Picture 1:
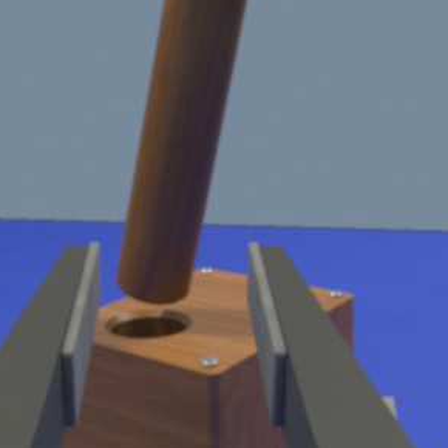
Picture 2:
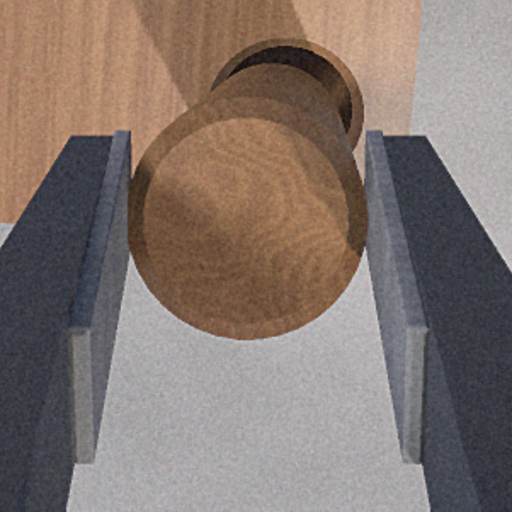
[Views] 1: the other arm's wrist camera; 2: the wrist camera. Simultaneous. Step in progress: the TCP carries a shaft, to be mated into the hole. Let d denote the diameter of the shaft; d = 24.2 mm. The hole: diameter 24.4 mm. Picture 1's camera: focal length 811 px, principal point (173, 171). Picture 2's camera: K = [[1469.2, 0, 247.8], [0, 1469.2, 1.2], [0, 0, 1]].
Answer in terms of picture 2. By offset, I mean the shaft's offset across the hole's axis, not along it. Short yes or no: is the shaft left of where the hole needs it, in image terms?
Yes

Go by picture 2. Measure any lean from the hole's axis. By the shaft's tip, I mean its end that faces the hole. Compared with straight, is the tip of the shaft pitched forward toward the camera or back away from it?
The tip is pitched back away from the camera.

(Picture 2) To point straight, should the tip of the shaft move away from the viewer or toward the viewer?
toward

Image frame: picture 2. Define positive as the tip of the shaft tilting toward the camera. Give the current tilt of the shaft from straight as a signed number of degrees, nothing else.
-13
